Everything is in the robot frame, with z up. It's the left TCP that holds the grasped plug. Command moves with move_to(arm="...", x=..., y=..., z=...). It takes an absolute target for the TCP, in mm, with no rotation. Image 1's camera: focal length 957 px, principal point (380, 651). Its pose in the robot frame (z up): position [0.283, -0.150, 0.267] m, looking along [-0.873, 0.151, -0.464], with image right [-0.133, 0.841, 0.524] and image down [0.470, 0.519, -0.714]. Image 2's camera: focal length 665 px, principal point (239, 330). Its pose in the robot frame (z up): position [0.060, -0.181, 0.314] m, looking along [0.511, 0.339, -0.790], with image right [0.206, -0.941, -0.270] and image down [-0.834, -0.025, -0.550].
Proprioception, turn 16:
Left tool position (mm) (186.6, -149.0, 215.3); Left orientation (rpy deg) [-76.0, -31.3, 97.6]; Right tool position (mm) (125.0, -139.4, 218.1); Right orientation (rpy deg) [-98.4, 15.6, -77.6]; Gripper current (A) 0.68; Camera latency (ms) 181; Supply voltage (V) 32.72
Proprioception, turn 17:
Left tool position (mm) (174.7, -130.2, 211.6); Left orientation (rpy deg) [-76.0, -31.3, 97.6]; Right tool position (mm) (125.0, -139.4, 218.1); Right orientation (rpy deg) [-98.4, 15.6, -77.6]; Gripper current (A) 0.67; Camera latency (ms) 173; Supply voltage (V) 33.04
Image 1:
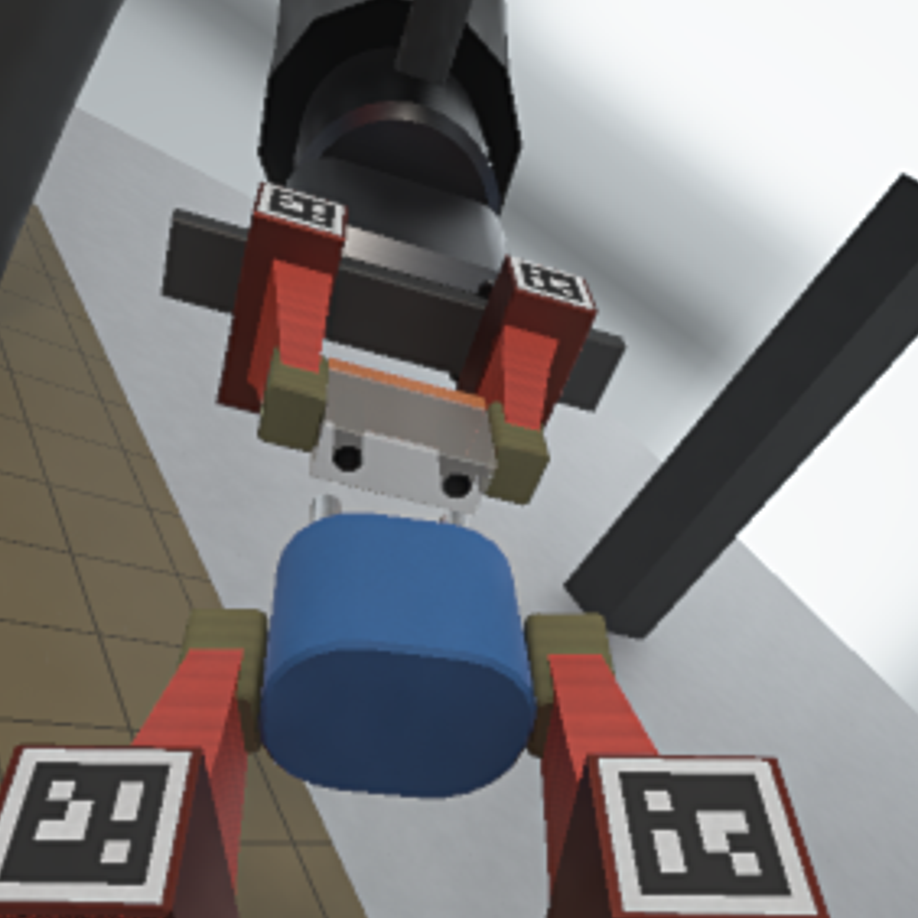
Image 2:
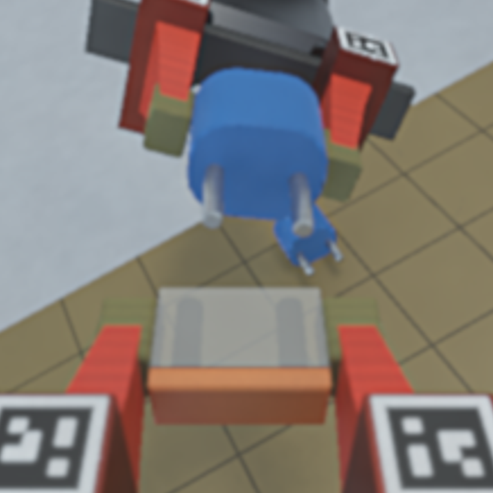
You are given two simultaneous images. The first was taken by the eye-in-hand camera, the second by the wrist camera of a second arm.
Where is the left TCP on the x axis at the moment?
174.7 mm

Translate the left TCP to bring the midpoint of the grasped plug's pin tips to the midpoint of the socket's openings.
move_to(arm="left", x=154.6, y=-130.4, z=211.2)
